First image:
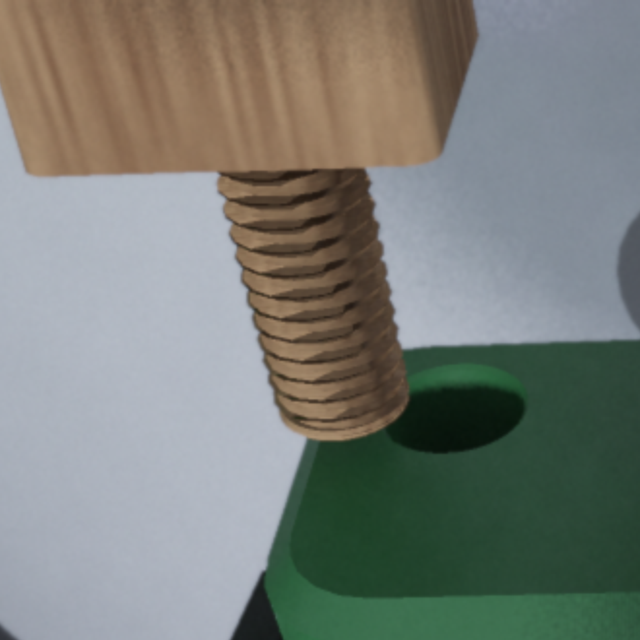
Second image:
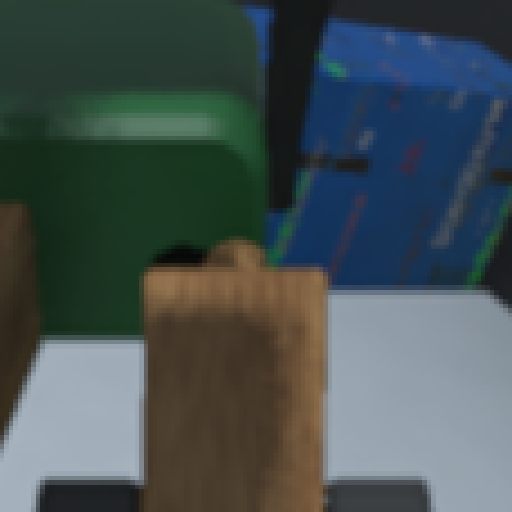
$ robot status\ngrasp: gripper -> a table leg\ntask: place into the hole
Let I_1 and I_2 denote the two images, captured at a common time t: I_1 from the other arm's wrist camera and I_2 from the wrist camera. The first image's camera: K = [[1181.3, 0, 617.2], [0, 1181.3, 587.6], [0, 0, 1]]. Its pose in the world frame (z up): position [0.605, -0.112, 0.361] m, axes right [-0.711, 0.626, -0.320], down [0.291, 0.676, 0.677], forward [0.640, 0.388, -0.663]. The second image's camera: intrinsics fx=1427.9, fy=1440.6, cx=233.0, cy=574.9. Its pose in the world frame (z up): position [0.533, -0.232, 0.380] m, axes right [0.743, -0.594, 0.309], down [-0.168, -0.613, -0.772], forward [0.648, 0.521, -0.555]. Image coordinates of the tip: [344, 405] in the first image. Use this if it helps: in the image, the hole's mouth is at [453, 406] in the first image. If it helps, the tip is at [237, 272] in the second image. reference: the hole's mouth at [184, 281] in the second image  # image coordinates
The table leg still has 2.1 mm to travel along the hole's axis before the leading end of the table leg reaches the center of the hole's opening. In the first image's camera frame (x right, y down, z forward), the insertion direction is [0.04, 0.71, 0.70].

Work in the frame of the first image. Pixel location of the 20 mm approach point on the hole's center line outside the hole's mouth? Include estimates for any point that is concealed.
[409, 155]

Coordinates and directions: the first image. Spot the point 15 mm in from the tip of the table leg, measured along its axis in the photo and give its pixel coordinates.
[301, 214]

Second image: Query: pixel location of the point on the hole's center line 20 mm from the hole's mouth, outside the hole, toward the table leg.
[180, 345]

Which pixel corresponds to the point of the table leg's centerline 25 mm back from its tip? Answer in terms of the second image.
[235, 361]

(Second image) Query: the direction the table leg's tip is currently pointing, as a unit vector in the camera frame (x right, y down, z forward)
[0.01, -0.62, 0.78]

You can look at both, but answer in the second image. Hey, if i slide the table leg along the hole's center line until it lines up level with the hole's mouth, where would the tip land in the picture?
[237, 266]

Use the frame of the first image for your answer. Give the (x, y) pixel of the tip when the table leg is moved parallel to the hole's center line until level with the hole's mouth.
[350, 427]

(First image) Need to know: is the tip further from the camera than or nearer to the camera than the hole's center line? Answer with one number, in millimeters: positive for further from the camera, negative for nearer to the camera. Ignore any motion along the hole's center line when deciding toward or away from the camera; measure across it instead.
-0.3

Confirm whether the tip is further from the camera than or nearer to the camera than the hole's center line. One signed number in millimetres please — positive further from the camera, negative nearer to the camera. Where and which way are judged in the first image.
-0.3

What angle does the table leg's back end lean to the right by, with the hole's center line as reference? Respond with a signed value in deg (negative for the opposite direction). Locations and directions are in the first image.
1

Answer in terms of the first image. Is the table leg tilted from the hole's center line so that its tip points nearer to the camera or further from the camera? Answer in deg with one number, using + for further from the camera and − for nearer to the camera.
-2

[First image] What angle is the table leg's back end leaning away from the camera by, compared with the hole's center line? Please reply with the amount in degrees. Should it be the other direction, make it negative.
2
